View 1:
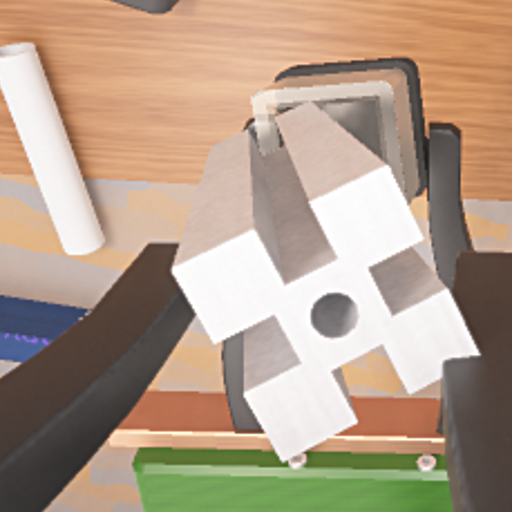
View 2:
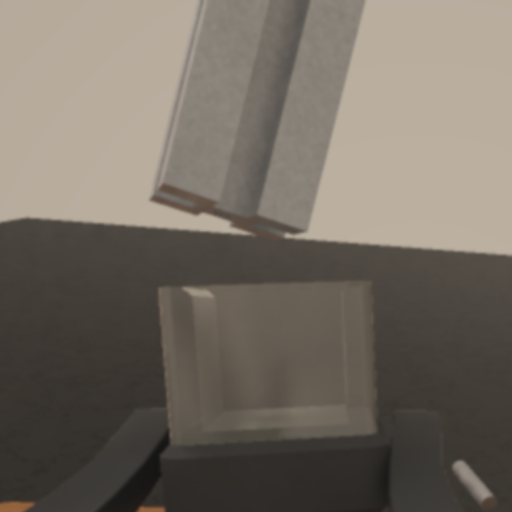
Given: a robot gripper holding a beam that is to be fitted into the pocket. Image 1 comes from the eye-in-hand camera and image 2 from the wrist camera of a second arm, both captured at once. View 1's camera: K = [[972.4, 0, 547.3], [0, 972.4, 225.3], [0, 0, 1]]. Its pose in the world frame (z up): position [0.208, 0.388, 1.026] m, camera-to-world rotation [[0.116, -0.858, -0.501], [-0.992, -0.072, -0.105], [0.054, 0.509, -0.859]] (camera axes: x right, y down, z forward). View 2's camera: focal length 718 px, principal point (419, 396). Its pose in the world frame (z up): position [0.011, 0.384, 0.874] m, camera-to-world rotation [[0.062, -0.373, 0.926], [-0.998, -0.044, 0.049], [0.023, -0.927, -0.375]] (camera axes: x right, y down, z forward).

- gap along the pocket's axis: 10.6 mm
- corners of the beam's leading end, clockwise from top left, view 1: (211, 146), (310, 100), (356, 193), (261, 239)
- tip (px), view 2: (224, 215)
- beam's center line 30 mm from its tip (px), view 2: (274, 16)
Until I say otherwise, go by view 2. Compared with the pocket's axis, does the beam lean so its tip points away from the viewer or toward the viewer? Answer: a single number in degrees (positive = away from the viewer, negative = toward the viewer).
-2
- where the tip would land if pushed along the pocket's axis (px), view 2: (229, 287)
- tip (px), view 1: (285, 170)
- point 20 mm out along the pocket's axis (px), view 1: (307, 178)
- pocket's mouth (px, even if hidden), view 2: (273, 286)
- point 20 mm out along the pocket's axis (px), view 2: (265, 149)
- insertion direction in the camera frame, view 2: [0.04, 0.99, 0.13]
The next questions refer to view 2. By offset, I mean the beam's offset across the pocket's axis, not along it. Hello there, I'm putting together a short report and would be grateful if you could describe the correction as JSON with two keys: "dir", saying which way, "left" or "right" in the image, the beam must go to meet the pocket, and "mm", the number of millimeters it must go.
{"dir": "right", "mm": 6.4}
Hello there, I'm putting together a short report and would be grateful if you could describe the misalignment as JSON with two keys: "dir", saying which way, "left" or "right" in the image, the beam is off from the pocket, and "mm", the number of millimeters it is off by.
{"dir": "left", "mm": 6.4}
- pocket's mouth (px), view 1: (330, 155)
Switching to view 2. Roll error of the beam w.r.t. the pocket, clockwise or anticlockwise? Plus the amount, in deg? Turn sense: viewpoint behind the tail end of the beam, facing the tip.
anticlockwise, 18 degrees
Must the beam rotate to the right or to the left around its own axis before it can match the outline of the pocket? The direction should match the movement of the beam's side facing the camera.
left
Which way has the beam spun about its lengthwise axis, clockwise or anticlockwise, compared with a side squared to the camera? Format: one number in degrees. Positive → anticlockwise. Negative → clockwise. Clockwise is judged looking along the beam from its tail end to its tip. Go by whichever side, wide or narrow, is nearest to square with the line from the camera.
9
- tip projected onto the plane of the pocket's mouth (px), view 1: (299, 159)
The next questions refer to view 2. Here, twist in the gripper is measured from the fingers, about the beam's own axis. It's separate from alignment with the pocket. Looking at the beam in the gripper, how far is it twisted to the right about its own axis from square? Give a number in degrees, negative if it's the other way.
26
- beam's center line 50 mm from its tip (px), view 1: (299, 212)
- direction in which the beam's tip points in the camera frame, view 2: [-0.25, 0.97, 0.02]
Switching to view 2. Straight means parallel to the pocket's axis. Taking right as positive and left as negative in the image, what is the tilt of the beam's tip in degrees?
-17°
